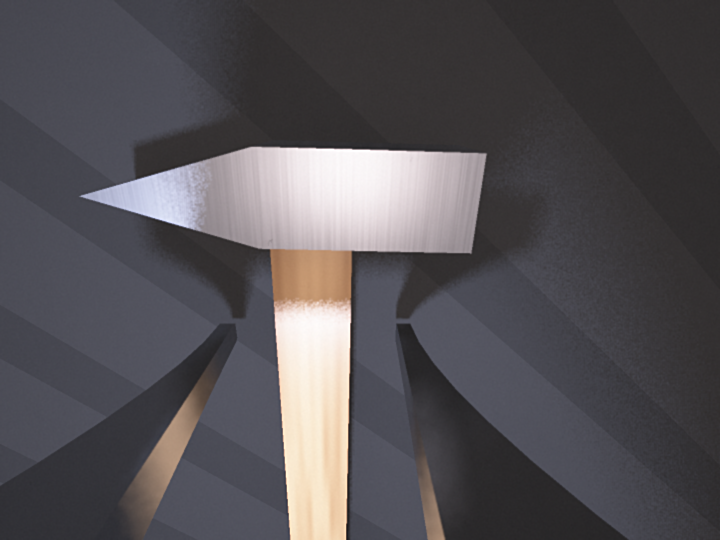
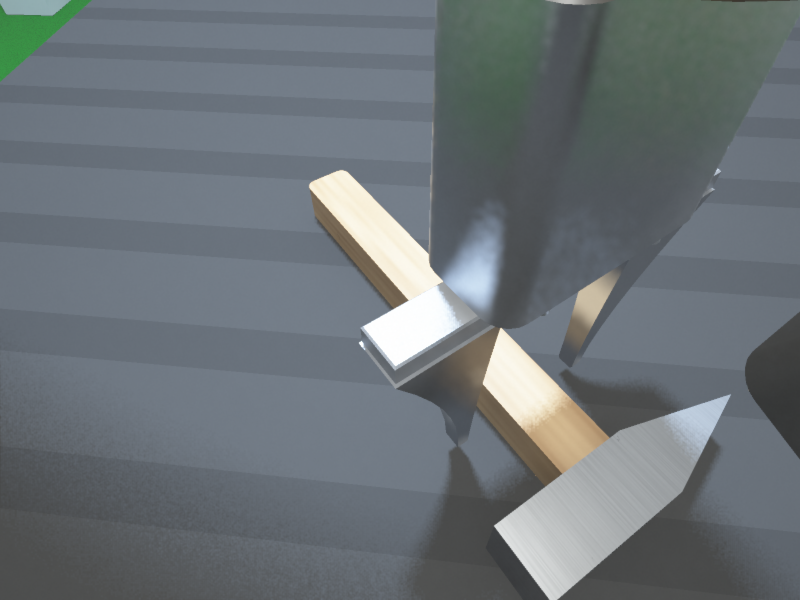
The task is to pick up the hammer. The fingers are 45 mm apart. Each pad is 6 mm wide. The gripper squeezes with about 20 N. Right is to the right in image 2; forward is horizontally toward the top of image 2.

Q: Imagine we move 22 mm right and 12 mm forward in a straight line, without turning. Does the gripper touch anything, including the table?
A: Yes
